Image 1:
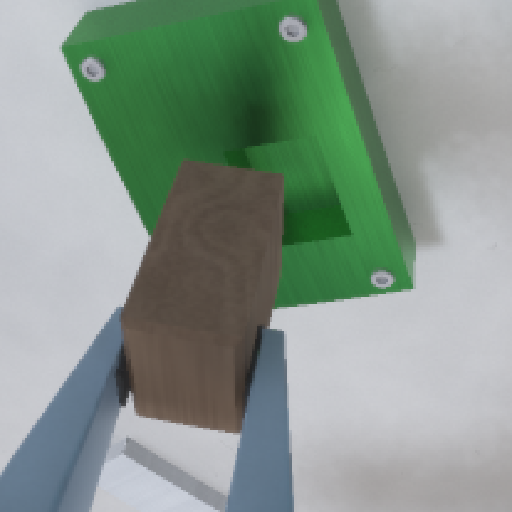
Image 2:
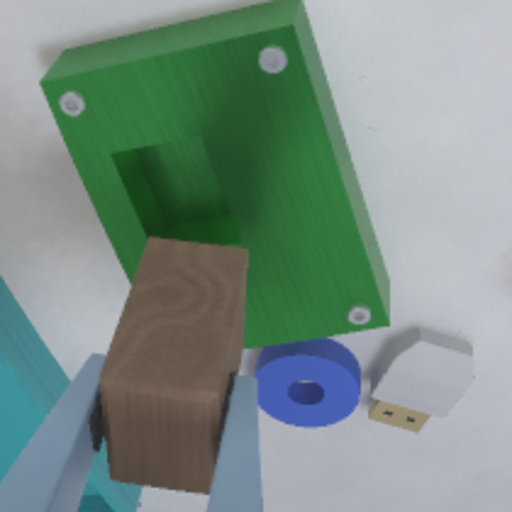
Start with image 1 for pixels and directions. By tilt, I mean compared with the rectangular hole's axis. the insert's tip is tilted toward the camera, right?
yes
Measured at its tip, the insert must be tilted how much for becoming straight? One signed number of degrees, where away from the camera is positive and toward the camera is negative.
+2°
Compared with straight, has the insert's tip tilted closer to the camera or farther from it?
Closer to the camera.
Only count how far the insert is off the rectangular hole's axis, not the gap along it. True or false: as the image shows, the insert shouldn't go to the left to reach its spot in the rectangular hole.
True
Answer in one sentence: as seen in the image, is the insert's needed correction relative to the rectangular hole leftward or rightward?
Its needed correction is rightward.
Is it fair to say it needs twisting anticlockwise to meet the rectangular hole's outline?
Yes
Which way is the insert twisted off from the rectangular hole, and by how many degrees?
Clockwise, 20°
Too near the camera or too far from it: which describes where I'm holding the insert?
Too near the camera.
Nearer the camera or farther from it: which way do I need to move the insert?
Farther from it.
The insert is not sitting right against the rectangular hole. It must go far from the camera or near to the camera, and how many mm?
Far from the camera, by 6.9 mm.
